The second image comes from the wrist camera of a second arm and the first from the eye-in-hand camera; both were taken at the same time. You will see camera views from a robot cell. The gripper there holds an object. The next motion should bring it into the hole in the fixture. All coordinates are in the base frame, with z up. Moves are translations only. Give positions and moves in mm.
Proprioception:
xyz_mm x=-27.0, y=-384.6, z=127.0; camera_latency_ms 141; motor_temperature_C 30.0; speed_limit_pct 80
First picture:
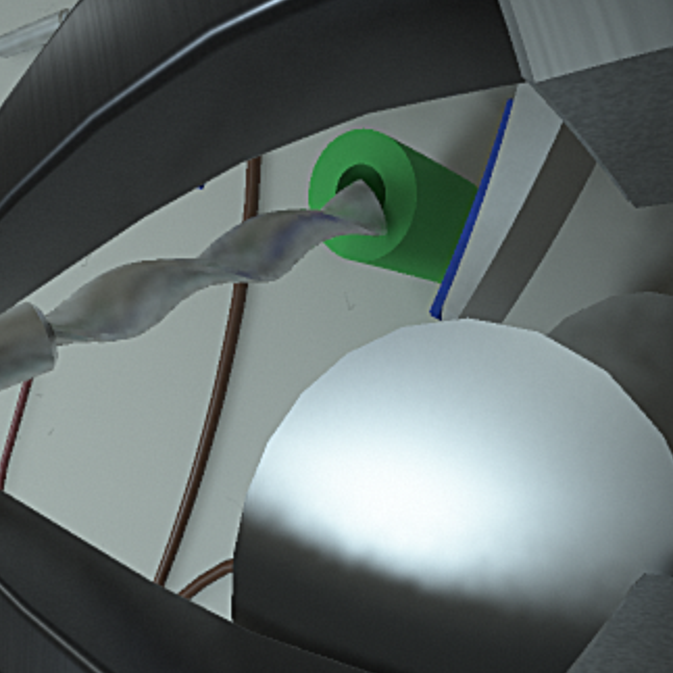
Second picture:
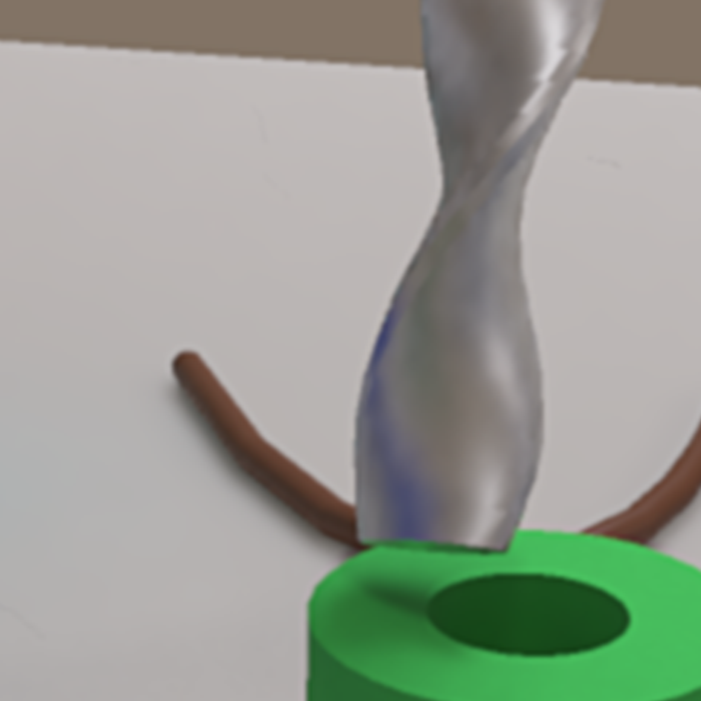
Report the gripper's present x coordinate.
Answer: -27.0
